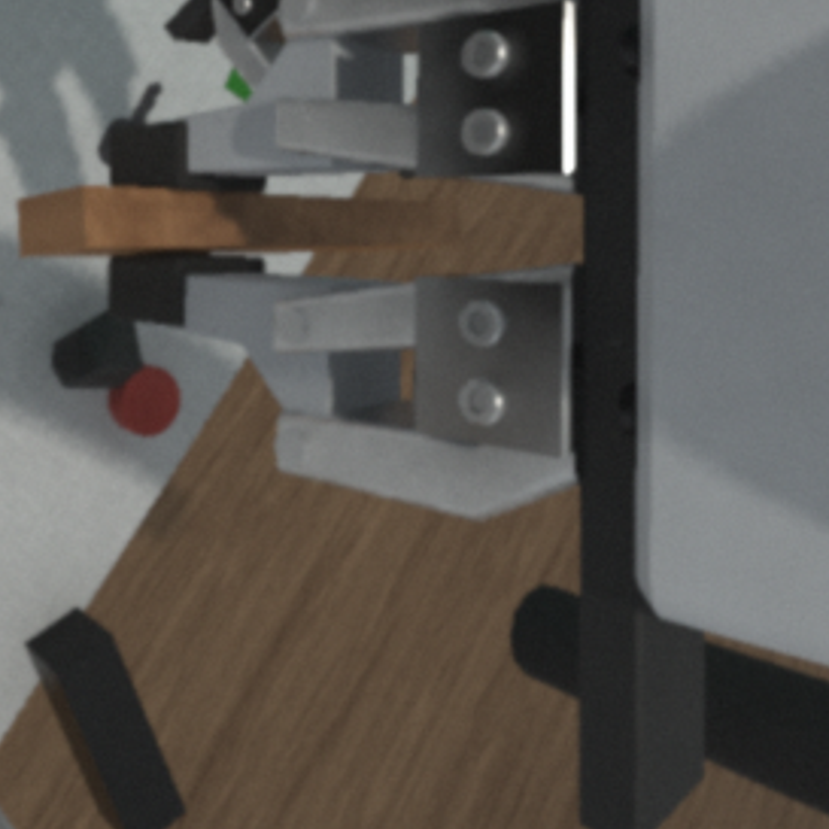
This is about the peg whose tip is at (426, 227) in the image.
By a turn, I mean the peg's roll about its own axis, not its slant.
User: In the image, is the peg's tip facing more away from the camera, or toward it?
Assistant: Away

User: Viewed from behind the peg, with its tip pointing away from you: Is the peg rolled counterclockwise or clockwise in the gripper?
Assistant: Counterclockwise
